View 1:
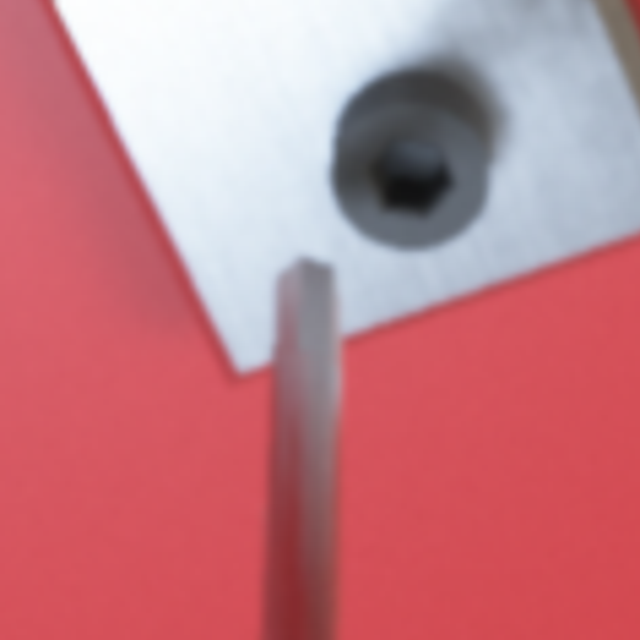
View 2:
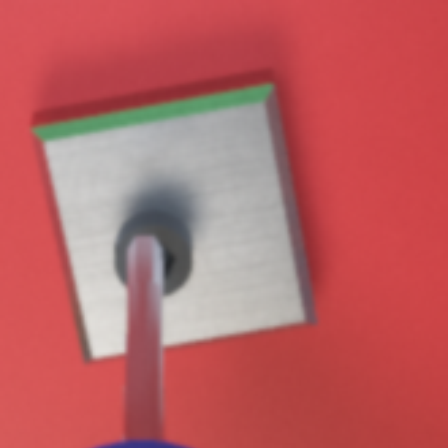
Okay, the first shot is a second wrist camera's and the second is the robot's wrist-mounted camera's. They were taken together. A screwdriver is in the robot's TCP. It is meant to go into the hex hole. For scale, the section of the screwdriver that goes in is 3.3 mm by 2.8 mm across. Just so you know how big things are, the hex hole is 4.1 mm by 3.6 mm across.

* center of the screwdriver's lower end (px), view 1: (308, 283)
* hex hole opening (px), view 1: (409, 178)
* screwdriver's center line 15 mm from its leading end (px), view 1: (304, 437)
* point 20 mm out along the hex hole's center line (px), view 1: (392, 378)
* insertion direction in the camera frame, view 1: [0.07, -0.46, 0.89]
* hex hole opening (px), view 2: (153, 262)
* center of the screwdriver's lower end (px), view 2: (145, 248)
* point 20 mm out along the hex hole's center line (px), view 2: (151, 347)
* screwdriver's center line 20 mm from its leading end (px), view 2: (144, 348)
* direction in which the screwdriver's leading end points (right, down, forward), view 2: [0.01, -0.40, 0.92]
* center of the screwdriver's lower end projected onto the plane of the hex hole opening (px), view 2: (146, 218)
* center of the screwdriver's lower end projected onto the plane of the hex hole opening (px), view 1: (318, 208)
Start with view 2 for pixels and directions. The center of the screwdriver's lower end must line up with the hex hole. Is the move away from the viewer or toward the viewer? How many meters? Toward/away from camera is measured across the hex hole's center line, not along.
0.0047 m away
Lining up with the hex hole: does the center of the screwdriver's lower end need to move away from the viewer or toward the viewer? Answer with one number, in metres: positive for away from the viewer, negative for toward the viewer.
+0.0047
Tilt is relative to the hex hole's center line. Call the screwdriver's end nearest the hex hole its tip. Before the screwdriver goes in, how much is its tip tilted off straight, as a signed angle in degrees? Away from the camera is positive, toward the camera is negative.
-3°
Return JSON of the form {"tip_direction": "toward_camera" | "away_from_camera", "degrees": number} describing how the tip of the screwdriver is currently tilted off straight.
{"tip_direction": "toward_camera", "degrees": 3}
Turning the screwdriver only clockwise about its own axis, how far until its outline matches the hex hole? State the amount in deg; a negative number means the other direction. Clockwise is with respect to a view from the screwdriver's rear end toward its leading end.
-11
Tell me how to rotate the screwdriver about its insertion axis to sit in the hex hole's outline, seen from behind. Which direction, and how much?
Counterclockwise, 11 degrees
